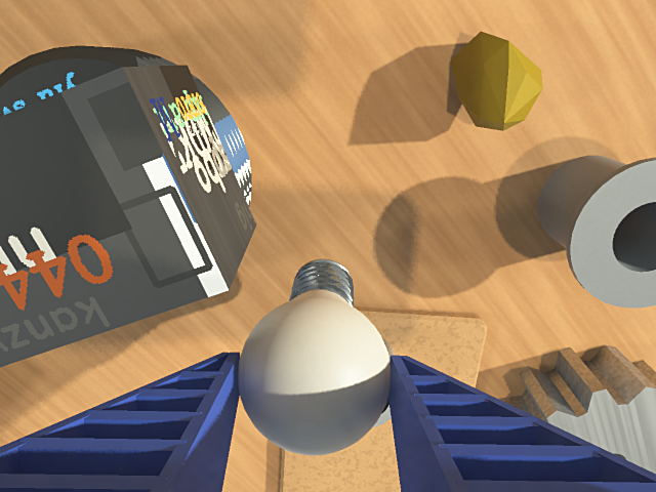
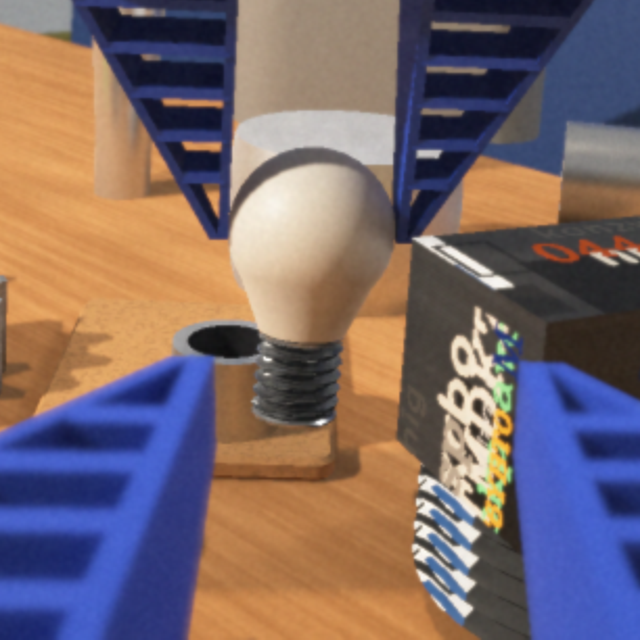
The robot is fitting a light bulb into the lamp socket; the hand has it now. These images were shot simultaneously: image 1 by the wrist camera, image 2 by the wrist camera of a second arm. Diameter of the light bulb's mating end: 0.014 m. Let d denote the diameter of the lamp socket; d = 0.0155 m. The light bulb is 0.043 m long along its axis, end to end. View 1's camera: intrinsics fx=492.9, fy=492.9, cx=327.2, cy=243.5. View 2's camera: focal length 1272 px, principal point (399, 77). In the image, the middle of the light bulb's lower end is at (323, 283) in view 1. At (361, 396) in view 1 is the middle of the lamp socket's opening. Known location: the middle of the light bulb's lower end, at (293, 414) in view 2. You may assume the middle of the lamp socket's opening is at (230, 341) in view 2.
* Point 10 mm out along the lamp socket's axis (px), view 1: (364, 423)
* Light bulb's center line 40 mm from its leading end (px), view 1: (310, 415)
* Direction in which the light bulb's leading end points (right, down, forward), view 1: [0.04, -0.44, 0.90]
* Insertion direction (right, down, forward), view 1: [0.00, -0.35, 0.94]
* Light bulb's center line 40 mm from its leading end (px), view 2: (318, 169)
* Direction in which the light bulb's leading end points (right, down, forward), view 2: [-0.10, 0.99, 0.08]
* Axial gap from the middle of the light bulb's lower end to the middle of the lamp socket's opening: 1 mm
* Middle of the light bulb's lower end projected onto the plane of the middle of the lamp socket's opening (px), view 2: (293, 419)
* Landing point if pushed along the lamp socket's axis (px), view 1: (323, 282)
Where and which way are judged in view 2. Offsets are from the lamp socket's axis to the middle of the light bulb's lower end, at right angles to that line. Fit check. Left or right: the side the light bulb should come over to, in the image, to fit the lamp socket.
Left
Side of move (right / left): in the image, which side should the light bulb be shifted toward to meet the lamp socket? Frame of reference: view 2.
Left
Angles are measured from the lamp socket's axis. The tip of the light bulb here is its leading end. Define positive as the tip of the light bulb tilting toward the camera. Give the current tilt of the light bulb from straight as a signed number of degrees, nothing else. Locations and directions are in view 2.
6
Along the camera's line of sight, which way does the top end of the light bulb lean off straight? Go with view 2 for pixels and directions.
Away from the camera
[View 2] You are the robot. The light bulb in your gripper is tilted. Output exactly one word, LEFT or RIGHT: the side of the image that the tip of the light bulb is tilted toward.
LEFT
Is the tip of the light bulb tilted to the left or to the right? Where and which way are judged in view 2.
The tip is tilted to the left.
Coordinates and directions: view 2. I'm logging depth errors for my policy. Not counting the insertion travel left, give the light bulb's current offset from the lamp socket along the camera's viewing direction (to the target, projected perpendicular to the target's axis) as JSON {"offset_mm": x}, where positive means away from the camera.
{"offset_mm": -31}
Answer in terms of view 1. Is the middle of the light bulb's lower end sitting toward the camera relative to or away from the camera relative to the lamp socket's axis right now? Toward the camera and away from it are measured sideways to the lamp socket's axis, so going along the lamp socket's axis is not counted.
Toward
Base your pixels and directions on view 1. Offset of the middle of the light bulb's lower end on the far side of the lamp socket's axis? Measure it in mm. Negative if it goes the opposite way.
-32
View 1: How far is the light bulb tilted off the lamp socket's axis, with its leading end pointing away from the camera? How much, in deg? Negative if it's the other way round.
-6
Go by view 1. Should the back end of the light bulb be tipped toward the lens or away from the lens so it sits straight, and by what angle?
Toward the lens, 6°
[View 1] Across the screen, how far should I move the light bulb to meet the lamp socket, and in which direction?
8 mm to the right
